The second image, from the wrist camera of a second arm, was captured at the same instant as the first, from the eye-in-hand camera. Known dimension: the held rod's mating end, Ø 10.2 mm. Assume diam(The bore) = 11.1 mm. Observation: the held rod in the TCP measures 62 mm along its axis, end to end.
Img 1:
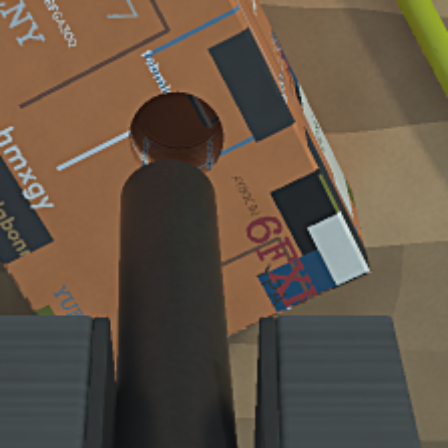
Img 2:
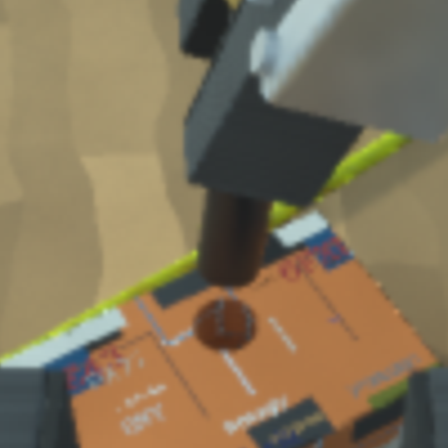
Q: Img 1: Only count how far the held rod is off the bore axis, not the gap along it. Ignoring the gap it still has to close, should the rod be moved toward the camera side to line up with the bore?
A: Yes
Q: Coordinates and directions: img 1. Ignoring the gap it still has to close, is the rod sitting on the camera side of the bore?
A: No
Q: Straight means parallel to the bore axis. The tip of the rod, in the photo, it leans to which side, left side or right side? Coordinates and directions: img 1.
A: left
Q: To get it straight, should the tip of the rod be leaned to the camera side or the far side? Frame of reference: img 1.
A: Lean it 8.4° to the far side.
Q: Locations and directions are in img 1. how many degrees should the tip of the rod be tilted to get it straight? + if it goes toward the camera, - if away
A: -8.4°
